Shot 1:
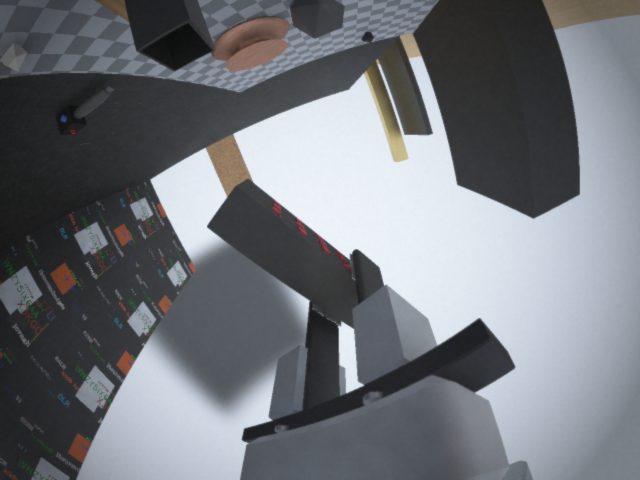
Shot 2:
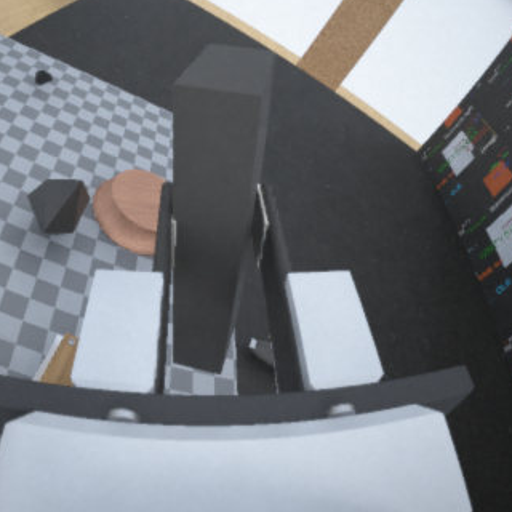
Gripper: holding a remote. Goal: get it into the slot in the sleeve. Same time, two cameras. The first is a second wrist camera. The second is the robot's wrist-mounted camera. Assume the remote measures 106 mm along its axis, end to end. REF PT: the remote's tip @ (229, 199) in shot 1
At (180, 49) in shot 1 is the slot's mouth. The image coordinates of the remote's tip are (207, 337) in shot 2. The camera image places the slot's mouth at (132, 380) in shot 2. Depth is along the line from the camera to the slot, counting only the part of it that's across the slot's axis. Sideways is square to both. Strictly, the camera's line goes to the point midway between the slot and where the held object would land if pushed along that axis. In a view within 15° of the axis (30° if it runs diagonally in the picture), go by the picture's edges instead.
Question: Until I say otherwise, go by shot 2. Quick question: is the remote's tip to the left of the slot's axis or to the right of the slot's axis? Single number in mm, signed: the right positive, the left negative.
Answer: 3.0
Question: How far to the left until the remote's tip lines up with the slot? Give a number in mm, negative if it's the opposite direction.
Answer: 3.0
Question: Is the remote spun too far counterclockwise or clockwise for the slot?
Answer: Clockwise
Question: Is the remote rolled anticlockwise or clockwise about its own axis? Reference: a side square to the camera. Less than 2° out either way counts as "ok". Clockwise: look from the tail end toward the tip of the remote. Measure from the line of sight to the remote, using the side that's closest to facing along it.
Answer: clockwise
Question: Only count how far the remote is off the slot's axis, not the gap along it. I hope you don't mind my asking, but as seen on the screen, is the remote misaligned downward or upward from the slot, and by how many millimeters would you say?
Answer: Downward, 2.7 mm
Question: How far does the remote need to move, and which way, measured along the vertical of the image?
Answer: 2.7 mm toward the top
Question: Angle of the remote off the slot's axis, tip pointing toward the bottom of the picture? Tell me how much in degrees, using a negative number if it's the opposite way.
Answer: 7
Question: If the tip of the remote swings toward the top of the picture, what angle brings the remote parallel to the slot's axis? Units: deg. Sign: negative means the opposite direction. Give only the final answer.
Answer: 7
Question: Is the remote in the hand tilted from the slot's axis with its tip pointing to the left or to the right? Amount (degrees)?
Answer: 27° right
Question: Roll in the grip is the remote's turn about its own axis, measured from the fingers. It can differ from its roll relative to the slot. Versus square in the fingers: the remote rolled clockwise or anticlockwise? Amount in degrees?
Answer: 16° clockwise
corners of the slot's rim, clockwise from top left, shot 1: (140, 51), (188, 22), (213, 50), (175, 70)
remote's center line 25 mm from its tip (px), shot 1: (278, 237)
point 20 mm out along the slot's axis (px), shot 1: (194, 89)
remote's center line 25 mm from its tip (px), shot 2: (211, 297)
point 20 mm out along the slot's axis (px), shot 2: (149, 368)
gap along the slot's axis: 66.8 mm
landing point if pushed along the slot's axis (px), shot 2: (138, 386)
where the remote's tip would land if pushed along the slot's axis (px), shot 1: (171, 52)
